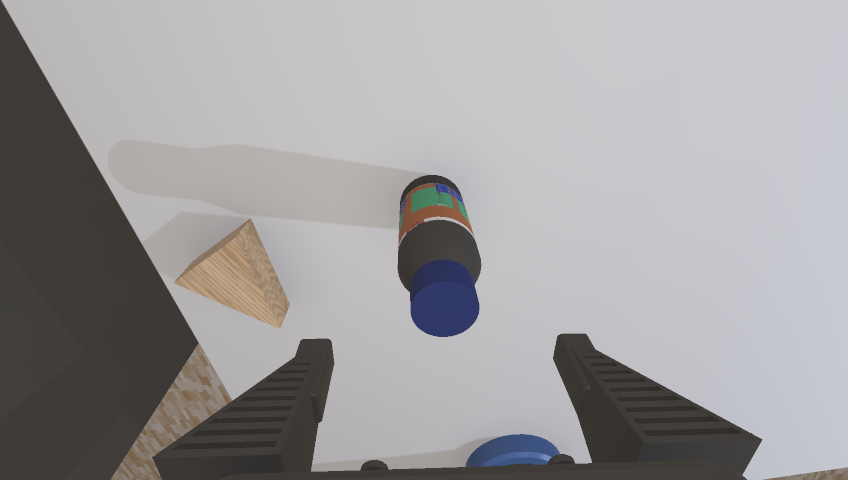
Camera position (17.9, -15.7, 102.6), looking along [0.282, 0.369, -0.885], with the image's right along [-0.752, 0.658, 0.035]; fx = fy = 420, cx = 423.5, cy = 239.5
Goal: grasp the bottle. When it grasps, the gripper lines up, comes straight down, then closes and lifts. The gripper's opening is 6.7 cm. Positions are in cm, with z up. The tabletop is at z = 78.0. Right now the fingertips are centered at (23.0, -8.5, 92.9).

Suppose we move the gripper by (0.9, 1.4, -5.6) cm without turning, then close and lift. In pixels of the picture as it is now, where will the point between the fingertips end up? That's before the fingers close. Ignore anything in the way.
(439, 289)

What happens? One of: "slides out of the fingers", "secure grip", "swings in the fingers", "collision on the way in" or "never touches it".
secure grip

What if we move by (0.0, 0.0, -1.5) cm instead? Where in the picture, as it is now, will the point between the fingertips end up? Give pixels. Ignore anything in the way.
(441, 318)

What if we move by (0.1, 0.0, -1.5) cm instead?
(438, 320)

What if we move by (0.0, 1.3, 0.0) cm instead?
(471, 372)

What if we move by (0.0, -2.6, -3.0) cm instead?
(390, 246)
